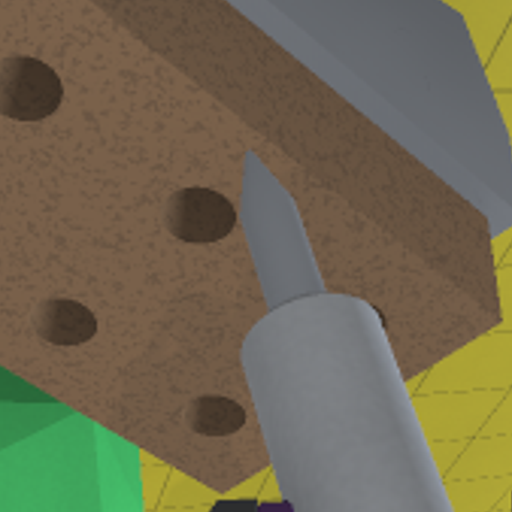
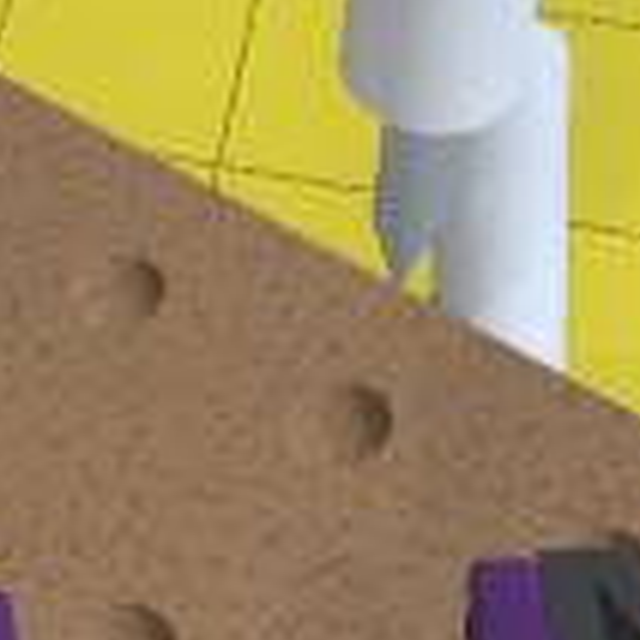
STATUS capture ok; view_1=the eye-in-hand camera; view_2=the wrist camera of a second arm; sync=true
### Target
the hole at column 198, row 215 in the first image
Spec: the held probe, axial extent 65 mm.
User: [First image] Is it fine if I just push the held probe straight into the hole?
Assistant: Not yet. Swing the held probe's rear end 15 degrees left and 3 degrees toward the camera, pivoting on its tip. Move the held probe 4.3 mm left and 10.1 mm away from the camera. Then slide it straight in.
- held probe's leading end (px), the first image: (249, 153)
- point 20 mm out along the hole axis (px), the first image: (183, 372)
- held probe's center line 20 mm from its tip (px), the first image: (304, 320)
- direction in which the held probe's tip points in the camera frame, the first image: [-0.30, -0.70, 0.64]
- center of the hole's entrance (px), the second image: (338, 424)
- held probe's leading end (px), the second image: (397, 283)
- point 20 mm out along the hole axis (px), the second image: (277, 227)
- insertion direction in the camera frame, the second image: [0.21, 0.72, 0.66]
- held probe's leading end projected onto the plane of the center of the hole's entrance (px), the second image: (403, 303)
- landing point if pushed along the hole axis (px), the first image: (250, 138)
